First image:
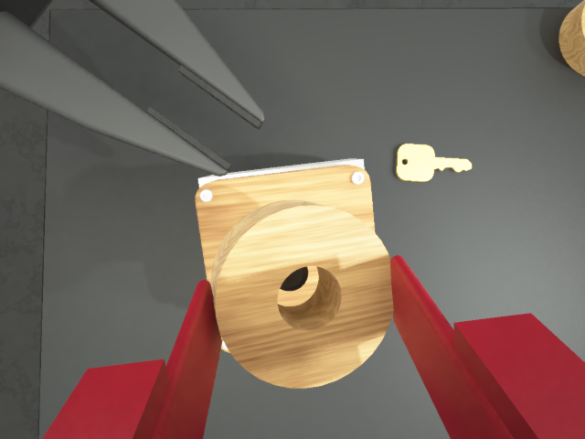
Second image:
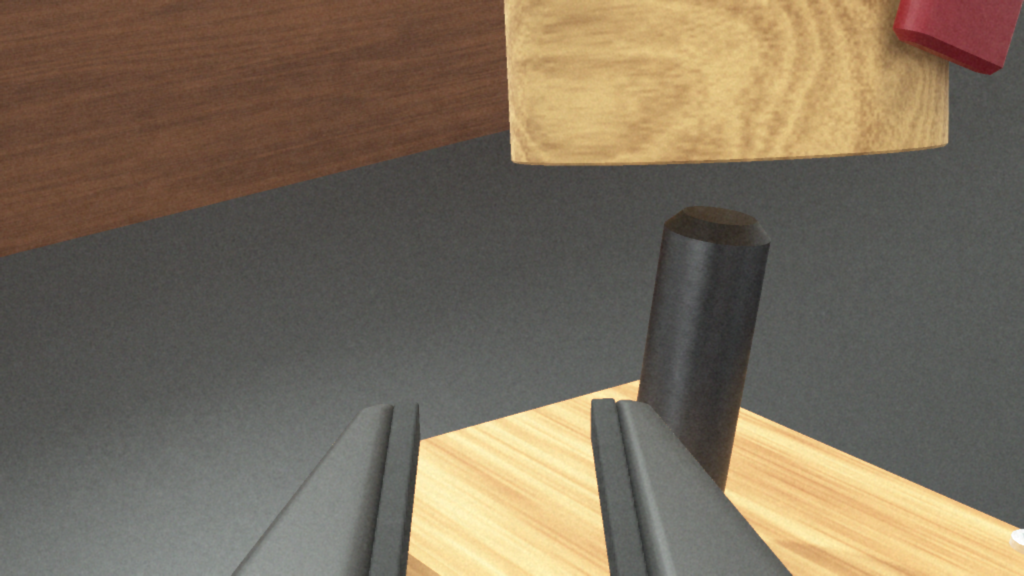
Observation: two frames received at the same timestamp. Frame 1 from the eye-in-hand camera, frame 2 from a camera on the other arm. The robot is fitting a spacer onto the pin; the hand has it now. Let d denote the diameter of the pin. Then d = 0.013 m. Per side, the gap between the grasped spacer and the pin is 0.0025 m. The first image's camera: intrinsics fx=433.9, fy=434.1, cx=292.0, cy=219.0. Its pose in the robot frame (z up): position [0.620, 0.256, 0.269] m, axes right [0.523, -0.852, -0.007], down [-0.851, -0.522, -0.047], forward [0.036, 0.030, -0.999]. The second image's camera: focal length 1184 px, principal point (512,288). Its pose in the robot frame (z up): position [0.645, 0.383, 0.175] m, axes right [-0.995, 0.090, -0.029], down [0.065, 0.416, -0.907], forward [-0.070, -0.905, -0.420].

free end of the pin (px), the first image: (289,274)
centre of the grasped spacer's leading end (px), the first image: (291,279)
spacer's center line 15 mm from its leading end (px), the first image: (303,291)
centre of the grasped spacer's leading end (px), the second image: (722,152)
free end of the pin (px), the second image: (719,215)
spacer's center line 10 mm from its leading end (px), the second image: (721,67)
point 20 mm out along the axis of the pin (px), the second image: (748,49)
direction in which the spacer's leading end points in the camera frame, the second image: [0.05, 0.99, 0.15]
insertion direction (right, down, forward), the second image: [-0.11, 0.95, 0.29]
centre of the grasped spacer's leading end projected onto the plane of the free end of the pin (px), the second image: (712,214)
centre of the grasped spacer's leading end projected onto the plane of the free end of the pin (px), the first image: (291,272)
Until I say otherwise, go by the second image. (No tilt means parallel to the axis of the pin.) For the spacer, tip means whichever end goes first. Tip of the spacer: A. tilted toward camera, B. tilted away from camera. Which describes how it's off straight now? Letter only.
A
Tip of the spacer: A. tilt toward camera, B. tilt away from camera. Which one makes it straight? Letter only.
B
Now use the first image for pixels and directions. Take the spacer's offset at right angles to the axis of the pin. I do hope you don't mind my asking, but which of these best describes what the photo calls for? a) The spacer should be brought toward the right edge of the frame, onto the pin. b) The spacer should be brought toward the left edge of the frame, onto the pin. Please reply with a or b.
b
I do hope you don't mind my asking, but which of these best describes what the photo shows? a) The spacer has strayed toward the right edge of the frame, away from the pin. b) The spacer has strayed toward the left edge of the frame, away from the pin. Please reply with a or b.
a
